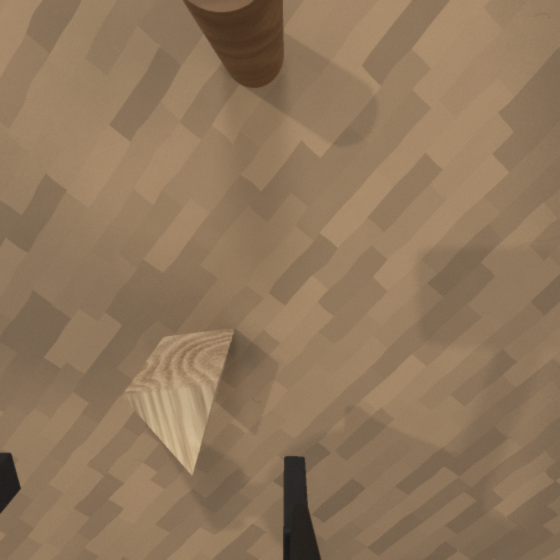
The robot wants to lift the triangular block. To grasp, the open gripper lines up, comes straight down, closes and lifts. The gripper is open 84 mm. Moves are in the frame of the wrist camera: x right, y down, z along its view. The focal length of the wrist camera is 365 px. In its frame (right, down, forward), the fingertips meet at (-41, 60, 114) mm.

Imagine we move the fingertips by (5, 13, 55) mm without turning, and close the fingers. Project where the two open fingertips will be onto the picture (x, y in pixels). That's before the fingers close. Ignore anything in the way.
(114, 436) and (293, 438)

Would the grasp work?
No.
